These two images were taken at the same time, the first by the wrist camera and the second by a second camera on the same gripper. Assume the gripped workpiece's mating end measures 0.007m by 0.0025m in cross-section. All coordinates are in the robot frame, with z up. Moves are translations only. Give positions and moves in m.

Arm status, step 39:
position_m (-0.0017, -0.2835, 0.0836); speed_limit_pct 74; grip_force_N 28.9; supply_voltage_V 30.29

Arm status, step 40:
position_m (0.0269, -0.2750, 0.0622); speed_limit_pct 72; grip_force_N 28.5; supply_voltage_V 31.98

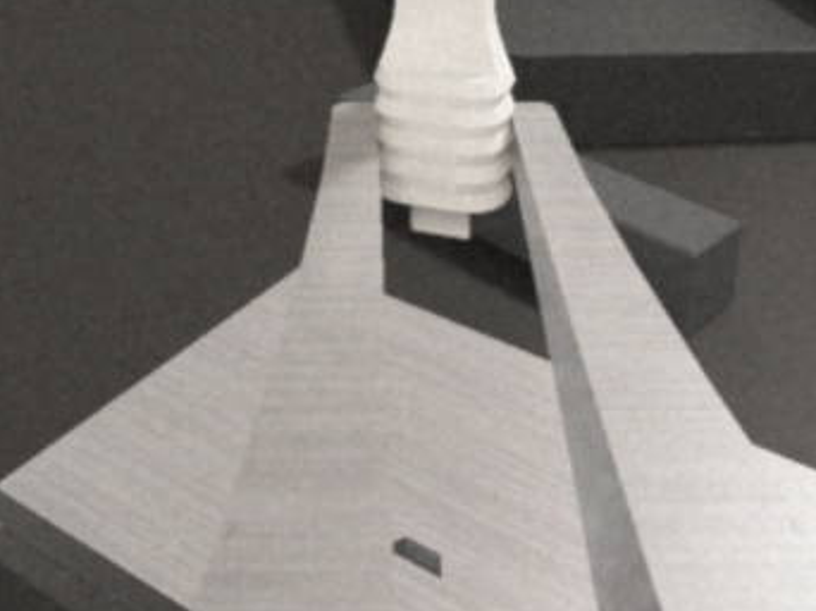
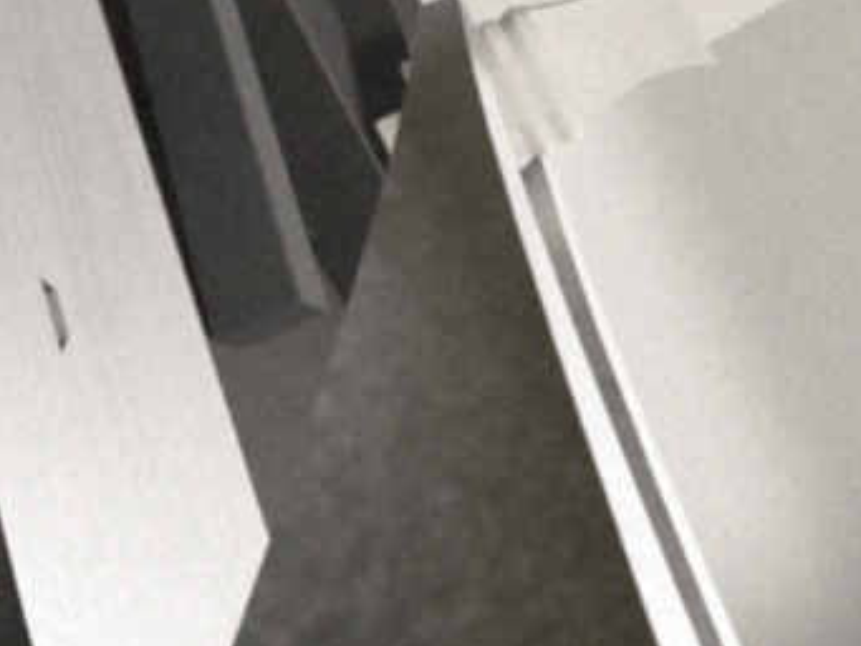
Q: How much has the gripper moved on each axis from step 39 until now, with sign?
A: (0.0286, 0.0085, -0.0214)
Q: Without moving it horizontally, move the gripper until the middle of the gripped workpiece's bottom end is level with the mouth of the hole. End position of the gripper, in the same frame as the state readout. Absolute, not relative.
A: (0.0269, -0.2750, 0.0231)
